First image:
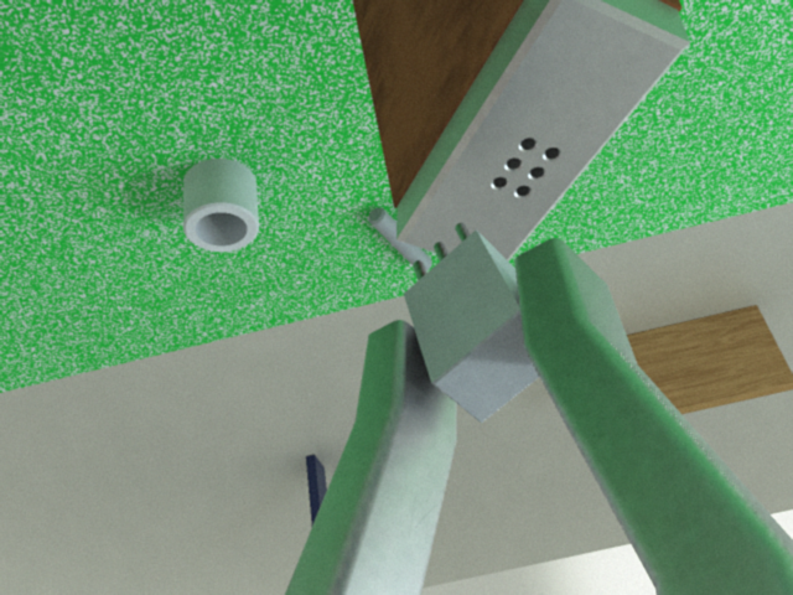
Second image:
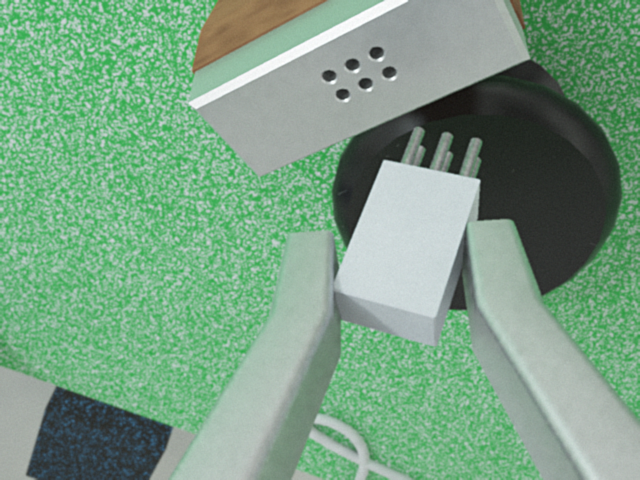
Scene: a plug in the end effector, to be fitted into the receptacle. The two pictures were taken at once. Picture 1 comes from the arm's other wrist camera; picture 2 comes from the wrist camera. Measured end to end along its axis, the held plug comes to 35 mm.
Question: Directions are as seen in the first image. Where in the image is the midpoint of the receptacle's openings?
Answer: (525, 169)

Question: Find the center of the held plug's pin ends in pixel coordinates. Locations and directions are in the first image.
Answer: (448, 255)

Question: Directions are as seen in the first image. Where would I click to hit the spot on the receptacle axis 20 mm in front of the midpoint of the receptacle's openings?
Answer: (535, 247)

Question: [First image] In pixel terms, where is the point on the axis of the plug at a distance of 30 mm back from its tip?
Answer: (490, 348)

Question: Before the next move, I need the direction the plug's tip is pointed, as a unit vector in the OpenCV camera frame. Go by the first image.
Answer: [-0.15, -0.50, 0.85]

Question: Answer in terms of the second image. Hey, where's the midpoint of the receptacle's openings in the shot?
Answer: (359, 75)

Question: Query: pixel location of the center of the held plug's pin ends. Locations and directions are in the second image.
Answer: (447, 145)

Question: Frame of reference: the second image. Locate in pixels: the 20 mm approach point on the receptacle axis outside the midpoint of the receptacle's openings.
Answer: (360, 148)

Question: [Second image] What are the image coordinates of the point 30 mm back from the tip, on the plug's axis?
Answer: (395, 289)

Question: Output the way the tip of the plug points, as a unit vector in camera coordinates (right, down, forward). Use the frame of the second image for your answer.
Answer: [0.35, -0.82, 0.45]

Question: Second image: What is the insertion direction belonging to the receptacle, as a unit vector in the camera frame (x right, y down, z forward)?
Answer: [0.02, -0.77, 0.64]

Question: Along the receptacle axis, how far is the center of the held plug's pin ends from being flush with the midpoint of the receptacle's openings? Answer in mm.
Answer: 16 mm

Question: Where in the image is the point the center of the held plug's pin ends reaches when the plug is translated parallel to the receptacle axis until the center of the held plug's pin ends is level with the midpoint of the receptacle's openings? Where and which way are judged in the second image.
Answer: (439, 88)

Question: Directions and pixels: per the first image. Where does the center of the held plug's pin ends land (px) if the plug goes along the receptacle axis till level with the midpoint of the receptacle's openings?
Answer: (446, 194)

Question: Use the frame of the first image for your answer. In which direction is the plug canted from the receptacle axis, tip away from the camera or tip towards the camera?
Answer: Away

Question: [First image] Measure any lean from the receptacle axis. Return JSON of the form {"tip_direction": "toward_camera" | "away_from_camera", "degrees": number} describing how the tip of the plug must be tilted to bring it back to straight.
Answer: {"tip_direction": "toward_camera", "degrees": 18}

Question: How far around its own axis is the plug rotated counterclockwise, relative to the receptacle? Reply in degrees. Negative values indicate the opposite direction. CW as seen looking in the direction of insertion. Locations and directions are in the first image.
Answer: -25

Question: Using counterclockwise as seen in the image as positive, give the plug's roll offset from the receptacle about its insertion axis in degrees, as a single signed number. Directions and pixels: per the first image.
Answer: -25

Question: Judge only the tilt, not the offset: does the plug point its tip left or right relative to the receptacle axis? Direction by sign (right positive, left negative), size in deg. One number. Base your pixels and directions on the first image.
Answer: -13

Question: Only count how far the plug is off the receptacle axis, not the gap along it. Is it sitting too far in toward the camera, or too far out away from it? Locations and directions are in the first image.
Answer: Too far out away from it

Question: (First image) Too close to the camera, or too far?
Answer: Too far.

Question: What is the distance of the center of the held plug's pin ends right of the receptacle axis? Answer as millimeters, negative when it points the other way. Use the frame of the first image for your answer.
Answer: -15

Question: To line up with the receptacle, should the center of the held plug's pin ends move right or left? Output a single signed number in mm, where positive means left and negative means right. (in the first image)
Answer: -15

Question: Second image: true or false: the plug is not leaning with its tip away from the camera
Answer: true
